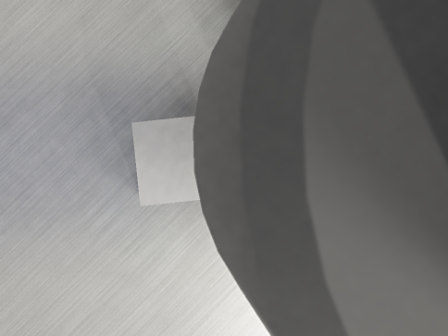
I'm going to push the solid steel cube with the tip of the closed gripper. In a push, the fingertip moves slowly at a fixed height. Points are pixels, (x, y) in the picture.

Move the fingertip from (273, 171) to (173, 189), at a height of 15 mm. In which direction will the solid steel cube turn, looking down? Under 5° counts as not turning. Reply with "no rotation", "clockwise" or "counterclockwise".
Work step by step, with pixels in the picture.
In the picture, it goes mostly left.
The center of mass is at (175, 158).
The push's line passes below the center of mass.
Pushing left, below the center of mass, turns it clockwise.
Answer: clockwise
